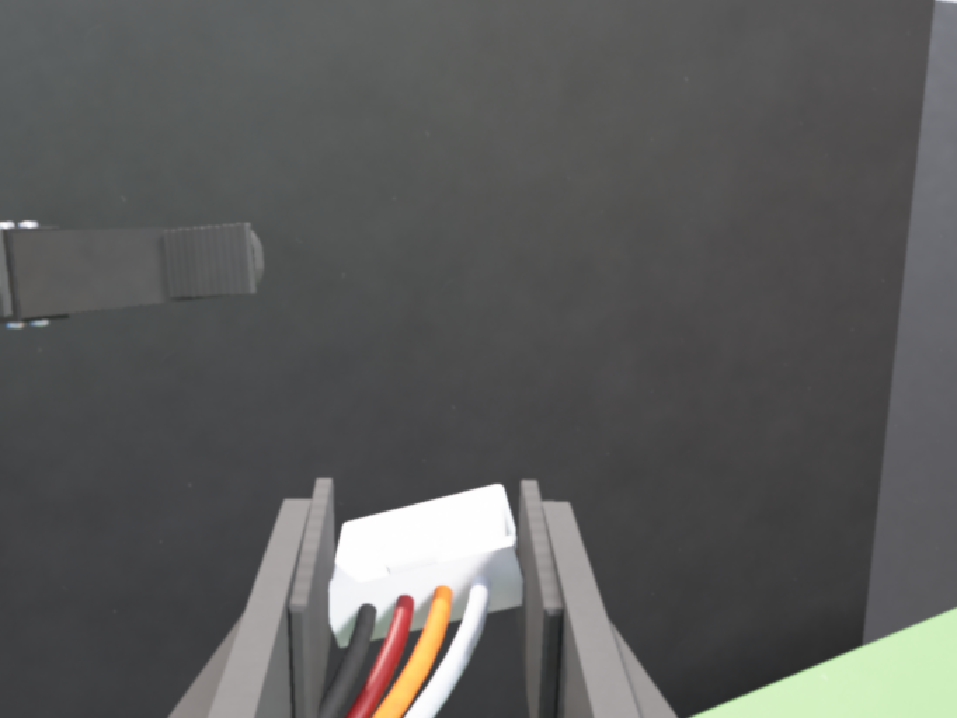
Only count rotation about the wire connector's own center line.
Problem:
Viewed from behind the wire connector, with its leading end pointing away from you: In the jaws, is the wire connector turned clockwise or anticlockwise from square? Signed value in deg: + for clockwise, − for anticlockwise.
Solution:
-17

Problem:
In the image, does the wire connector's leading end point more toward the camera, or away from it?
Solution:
away

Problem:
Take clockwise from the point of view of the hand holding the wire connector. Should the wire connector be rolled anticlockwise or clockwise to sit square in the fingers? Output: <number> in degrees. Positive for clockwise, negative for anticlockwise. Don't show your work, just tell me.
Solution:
17
